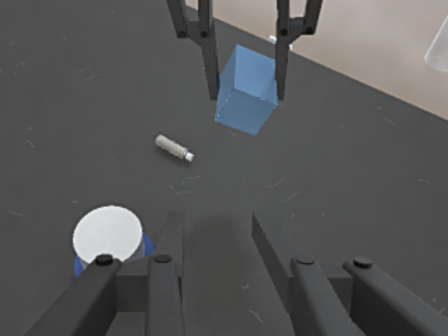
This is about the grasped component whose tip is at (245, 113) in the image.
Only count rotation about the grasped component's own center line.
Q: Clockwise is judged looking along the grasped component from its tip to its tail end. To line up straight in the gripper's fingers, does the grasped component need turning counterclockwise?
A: Yes
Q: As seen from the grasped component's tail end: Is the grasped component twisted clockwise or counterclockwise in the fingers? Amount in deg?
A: Counterclockwise, 28°
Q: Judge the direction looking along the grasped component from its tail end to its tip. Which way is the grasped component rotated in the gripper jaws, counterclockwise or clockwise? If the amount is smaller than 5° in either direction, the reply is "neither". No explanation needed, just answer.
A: Counterclockwise
